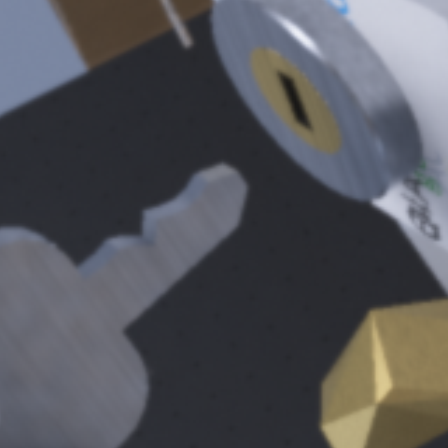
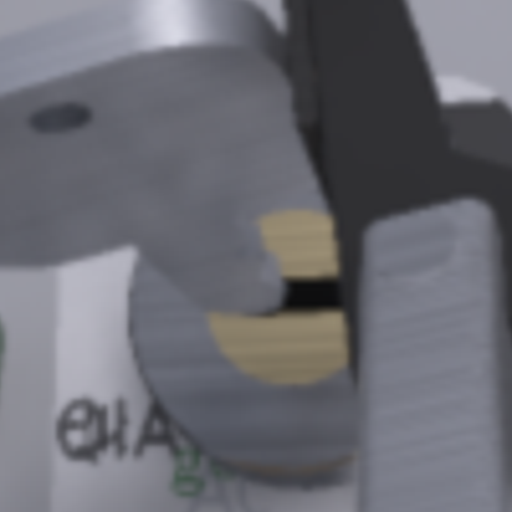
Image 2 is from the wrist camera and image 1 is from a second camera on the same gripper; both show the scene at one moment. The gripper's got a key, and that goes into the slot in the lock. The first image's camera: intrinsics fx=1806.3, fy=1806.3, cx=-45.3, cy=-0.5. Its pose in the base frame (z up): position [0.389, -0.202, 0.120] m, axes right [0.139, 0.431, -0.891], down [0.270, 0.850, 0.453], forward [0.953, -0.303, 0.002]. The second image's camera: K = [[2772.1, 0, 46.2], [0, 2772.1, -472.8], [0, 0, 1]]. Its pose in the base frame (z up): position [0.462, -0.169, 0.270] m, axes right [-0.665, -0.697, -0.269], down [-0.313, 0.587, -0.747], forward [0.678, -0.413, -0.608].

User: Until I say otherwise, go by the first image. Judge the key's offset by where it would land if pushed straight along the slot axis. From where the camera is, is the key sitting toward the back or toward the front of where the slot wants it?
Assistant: front
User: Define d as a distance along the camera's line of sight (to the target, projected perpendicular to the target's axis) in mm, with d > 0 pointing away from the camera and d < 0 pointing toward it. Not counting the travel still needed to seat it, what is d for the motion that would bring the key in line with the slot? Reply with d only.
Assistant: 2.4
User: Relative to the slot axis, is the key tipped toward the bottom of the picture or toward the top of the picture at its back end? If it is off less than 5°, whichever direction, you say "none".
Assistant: none
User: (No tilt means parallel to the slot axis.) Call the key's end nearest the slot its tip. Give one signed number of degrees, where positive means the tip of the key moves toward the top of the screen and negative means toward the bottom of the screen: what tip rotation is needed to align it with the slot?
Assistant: -3
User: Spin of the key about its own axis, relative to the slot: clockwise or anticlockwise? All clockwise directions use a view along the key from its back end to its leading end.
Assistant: Anticlockwise
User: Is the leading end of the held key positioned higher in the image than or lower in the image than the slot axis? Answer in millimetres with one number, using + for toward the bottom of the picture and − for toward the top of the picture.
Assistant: 2.2
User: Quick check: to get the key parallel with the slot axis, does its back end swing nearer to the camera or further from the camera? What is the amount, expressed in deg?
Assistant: Nearer, 3°
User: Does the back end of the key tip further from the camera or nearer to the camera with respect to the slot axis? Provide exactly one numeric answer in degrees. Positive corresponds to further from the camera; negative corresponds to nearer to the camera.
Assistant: 3
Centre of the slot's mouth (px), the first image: (295,100)
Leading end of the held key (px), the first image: (235,175)
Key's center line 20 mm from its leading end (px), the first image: (88,308)
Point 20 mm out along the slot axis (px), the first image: (147,217)
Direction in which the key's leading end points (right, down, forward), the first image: [0.75, -0.63, 0.19]
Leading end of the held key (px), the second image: (261,294)
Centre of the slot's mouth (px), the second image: (292,296)
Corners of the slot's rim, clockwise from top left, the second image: (242,280), (342,274), (343,312), (242,318)
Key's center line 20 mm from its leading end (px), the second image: (168,202)
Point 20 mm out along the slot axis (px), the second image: (229,207)
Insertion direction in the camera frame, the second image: [0.29, 0.53, 0.80]
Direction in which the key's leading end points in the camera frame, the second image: [0.37, 0.52, 0.77]
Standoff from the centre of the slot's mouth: 10.8 mm
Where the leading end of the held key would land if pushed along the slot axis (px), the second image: (294,338)
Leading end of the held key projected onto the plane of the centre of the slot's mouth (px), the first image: (315,112)
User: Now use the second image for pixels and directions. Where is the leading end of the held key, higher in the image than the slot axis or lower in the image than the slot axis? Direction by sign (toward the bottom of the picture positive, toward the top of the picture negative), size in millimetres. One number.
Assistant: 3.2
